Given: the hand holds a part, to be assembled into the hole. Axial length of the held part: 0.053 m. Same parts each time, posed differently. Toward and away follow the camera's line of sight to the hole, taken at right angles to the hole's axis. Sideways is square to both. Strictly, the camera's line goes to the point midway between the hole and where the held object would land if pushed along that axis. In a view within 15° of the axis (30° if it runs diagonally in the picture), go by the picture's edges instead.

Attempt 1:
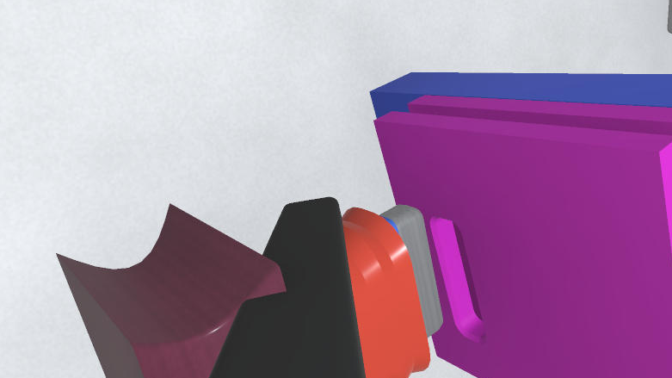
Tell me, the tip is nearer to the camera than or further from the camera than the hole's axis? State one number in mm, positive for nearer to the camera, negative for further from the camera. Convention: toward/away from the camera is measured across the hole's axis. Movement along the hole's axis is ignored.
5
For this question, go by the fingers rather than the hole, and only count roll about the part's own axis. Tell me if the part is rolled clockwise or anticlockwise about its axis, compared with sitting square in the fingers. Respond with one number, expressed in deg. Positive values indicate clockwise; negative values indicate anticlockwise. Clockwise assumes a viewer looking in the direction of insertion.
-6.6
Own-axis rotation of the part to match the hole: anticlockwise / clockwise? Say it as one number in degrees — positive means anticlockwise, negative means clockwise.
2.1
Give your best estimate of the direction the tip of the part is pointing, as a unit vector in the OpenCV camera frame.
[0.77, -0.35, 0.53]

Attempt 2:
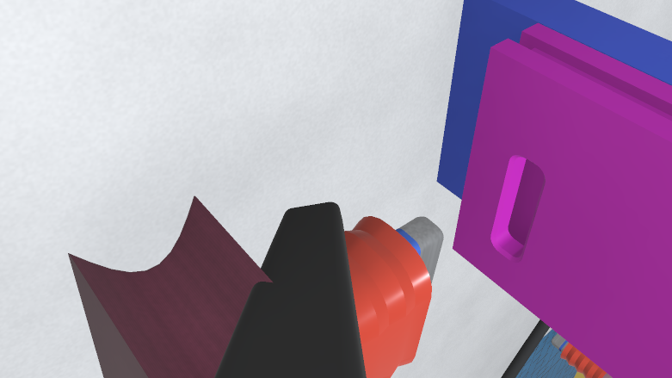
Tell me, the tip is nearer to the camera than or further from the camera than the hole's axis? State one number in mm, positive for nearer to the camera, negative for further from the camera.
0
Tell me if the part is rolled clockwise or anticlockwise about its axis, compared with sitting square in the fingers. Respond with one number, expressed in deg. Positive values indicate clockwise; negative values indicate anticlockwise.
20.1
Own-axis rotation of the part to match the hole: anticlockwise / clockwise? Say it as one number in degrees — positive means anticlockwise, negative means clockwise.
1.5
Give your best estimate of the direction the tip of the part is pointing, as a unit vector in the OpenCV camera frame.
[0.75, -0.35, 0.56]

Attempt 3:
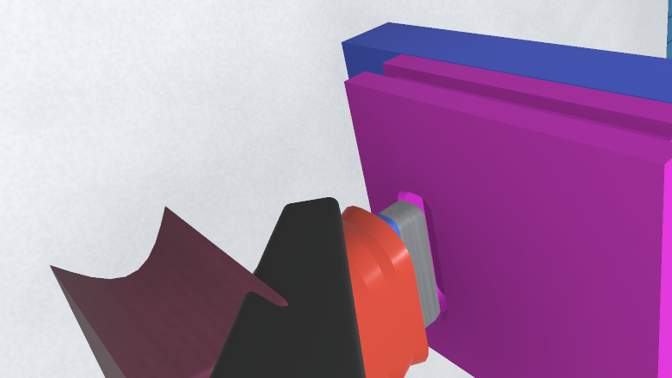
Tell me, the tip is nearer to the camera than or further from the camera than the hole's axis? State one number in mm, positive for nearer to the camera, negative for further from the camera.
0
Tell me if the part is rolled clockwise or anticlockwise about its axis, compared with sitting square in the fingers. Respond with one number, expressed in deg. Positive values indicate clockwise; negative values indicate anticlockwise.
0.0
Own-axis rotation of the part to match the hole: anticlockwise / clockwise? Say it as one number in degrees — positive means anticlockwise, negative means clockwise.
0.0
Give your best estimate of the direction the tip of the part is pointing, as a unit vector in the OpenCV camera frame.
[0.76, -0.40, 0.51]

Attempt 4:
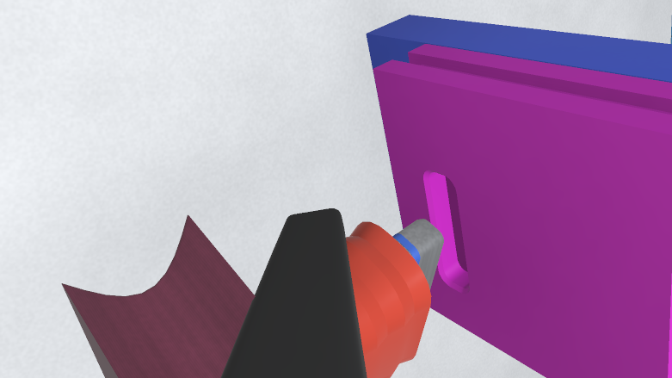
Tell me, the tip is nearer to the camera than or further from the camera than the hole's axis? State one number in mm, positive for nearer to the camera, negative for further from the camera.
2
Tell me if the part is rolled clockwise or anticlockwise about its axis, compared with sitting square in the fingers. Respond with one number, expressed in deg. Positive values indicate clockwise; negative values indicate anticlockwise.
23.6
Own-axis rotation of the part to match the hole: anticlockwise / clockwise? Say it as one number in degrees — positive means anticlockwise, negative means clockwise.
23.6
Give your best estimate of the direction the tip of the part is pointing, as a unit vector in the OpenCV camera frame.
[0.76, -0.41, 0.50]
